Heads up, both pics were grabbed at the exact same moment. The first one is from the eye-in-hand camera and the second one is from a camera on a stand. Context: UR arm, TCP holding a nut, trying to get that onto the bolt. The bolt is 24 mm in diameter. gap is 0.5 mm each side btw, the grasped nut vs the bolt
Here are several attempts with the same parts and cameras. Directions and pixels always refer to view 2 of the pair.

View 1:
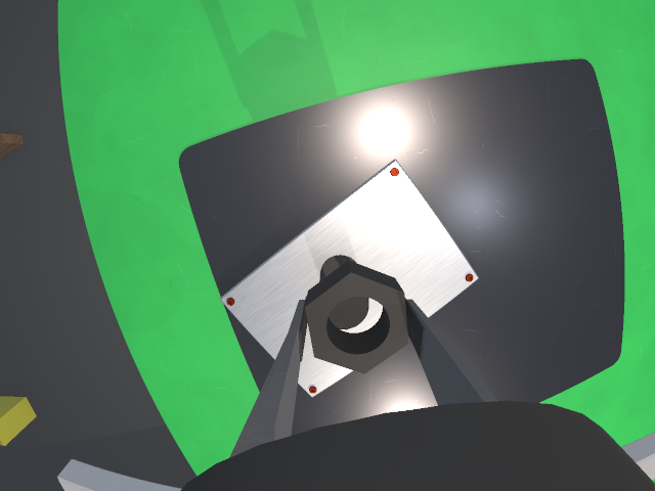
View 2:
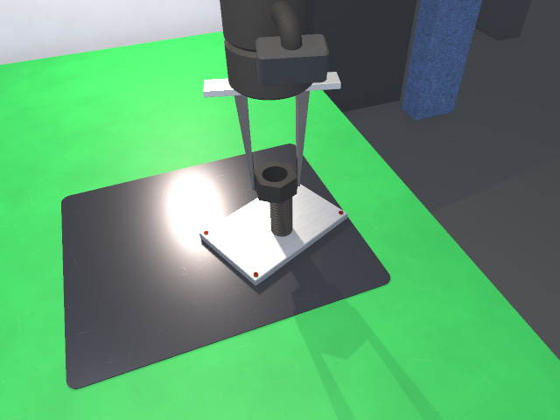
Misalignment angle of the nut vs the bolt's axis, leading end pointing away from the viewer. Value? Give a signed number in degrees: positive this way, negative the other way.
0

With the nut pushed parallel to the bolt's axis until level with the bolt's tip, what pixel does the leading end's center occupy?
(275, 190)

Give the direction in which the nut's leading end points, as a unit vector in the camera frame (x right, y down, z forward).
[0.03, 0.74, 0.67]

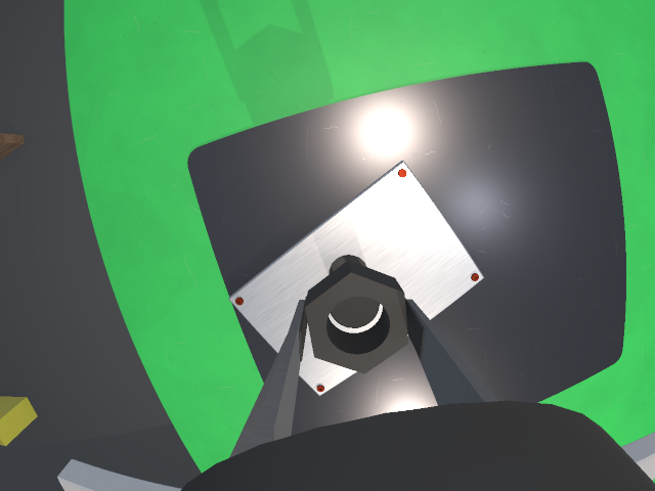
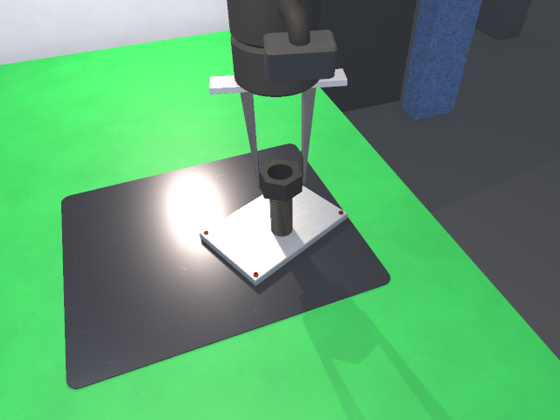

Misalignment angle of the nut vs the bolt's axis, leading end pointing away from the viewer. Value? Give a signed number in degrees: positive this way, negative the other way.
0

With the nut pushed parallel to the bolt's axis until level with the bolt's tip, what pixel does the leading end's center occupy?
(280, 190)

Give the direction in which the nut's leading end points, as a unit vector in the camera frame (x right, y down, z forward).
[0.03, 0.74, 0.67]

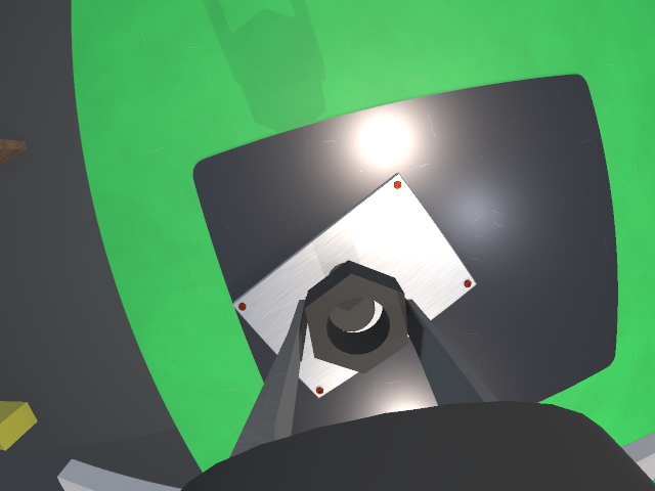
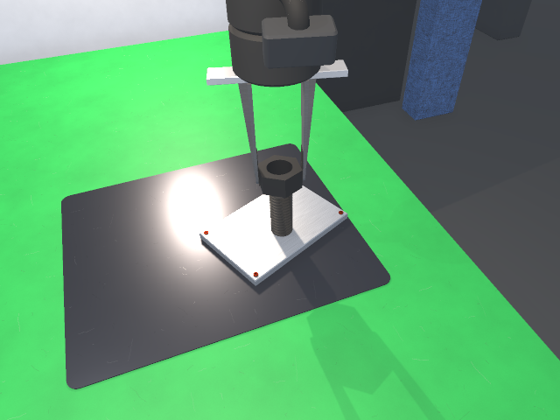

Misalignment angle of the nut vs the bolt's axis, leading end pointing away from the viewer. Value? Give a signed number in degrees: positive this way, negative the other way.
-3

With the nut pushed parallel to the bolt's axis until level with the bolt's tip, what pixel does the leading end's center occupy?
(280, 194)

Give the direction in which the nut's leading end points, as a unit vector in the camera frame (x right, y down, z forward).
[0.04, 0.77, 0.64]

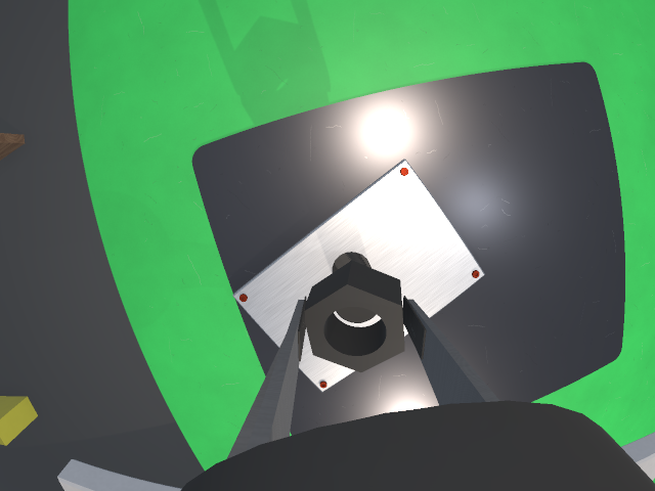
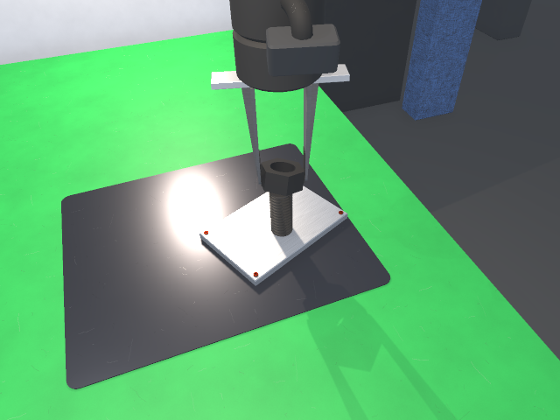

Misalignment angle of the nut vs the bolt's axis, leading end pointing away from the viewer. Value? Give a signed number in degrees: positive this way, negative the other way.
-13

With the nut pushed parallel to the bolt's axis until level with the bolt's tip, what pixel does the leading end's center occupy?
(280, 190)

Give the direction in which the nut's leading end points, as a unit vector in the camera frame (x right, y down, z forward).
[-0.10, 0.87, 0.48]

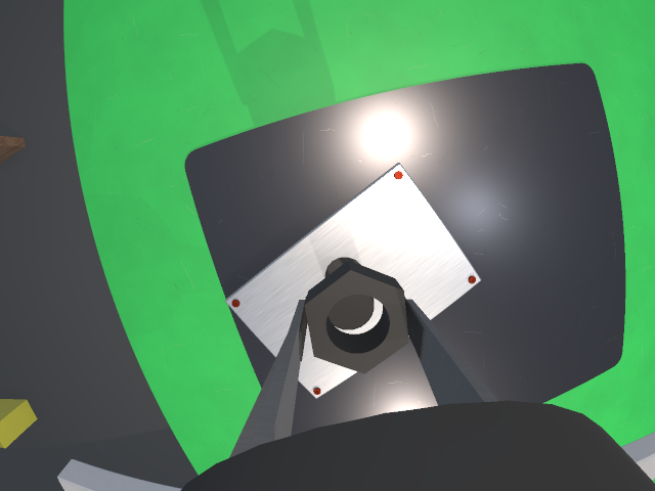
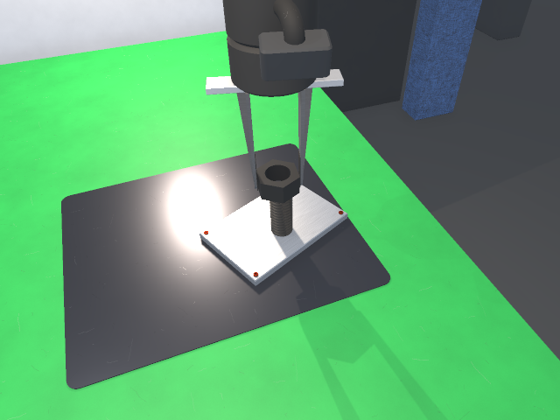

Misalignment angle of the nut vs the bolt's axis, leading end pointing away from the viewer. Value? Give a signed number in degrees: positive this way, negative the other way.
2

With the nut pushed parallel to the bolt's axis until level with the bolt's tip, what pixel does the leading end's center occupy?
(278, 190)

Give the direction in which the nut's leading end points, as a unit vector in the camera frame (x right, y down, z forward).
[0.01, 0.72, 0.70]
